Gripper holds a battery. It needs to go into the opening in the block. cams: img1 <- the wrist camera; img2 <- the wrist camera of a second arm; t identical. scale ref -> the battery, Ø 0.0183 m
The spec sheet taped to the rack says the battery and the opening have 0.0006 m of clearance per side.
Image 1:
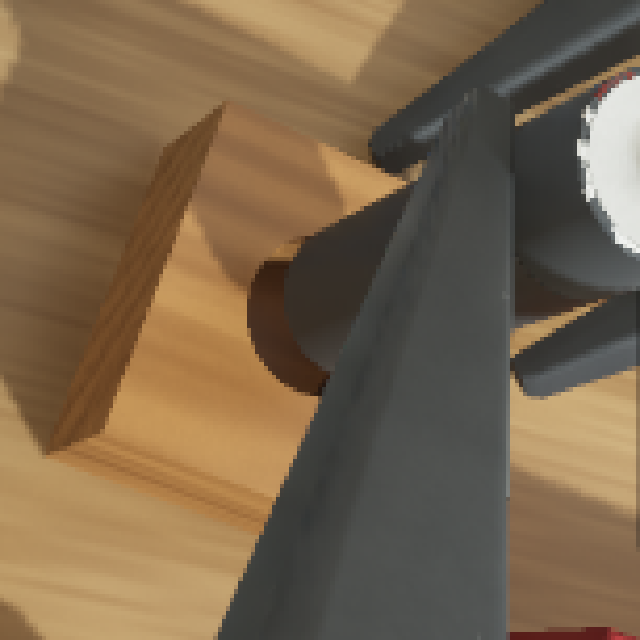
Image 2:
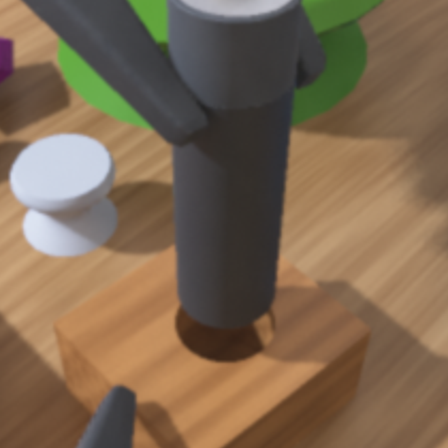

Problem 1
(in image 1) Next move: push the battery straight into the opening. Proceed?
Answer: Yes. It's lined up and straight, so guide it straight in.
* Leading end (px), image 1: [355, 300]
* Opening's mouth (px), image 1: [322, 315]
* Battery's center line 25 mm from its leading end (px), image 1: [454, 257]
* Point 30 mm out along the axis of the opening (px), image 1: [434, 266]
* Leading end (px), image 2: [226, 290]
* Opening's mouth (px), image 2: [225, 321]
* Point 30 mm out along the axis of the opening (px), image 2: [228, 212]
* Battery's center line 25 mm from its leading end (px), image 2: [229, 193]
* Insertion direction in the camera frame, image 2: [-0.01, 0.57, 0.82]
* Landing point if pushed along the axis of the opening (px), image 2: [225, 321]
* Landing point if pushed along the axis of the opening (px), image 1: [322, 314]
